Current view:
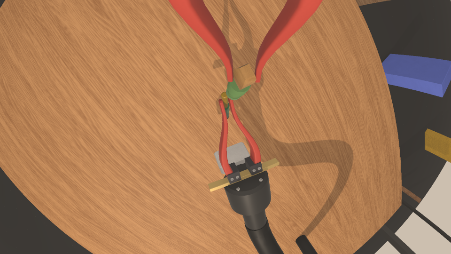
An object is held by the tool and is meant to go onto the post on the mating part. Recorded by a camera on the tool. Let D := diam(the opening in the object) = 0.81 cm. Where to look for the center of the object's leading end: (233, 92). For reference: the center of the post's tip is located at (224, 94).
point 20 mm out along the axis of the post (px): (224, 88)
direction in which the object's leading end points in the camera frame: [-0.06, -0.02, 1.00]
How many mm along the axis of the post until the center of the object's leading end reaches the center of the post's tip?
Hard to tell from this far: probably 0 to 17 mm. A closer look would settle it.
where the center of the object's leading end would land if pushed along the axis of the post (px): (233, 95)
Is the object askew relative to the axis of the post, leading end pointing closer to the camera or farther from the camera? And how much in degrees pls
farther, 8.1°
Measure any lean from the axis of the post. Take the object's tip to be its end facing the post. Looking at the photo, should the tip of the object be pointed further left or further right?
It should be pointed further right.
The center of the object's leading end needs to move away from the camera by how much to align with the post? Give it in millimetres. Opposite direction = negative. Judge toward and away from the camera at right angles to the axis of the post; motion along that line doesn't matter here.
0.3
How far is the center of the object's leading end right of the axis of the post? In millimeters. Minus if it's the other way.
9.7
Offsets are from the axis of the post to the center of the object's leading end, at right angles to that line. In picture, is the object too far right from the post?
Yes
